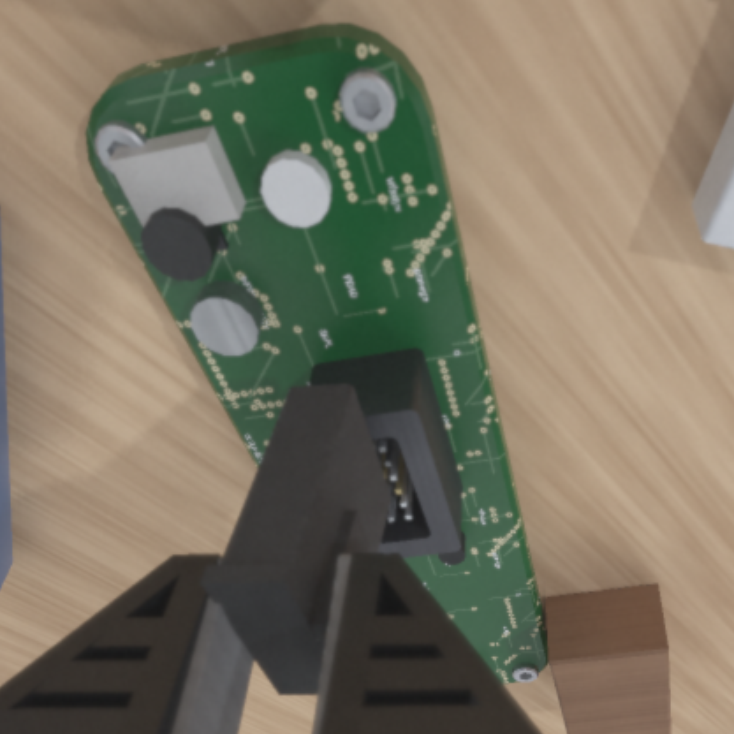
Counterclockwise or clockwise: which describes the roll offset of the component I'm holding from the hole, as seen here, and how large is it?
Clockwise, 2°.
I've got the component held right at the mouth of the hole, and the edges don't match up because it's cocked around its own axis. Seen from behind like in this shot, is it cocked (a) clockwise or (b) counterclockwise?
a
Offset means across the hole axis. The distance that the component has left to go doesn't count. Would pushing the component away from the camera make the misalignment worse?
No
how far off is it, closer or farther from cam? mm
closer, 10.1 mm
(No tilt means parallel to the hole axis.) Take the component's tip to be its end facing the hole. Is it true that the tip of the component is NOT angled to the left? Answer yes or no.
yes
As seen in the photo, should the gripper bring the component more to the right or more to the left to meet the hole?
It should bring it more to the right.
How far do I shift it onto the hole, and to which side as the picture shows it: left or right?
5.9 mm to the right
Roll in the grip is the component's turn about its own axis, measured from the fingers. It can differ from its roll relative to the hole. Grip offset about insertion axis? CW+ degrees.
-8°
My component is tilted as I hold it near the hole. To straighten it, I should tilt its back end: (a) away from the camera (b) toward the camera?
b
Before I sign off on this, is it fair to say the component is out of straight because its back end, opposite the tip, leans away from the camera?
Yes
